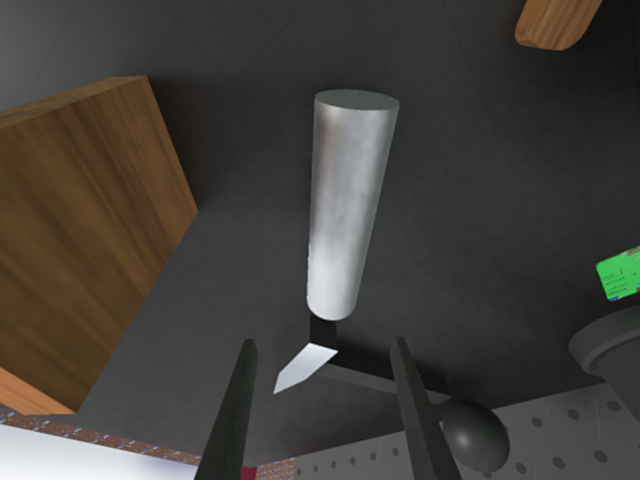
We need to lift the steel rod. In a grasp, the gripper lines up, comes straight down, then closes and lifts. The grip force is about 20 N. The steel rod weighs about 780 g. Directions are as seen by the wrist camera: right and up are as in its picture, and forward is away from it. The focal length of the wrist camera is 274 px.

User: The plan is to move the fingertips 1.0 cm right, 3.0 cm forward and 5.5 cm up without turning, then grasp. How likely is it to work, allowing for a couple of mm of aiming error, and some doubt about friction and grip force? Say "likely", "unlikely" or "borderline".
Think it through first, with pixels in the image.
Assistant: Open fingertips: (286, 222) and (395, 220)
Their height above the table: 1.3 cm
Way in: clear.
The fingers overlap it by 2.0 cm from their tips.
Width at the pads: 3.3 cm
Once gripped, the pads press on it head-on.
Weight: about 780 g
Center of mass: (340, 225), 0.0 cm horizontally from the middle of where it's gripped
The pads can hold that.
Answer: likely

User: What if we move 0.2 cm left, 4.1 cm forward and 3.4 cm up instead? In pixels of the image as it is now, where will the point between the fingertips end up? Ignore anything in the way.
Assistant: (318, 260)

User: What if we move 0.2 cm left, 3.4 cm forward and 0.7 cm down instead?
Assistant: (320, 334)

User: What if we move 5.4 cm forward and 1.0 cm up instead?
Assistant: (323, 297)

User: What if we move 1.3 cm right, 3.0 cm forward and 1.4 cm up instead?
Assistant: (347, 297)
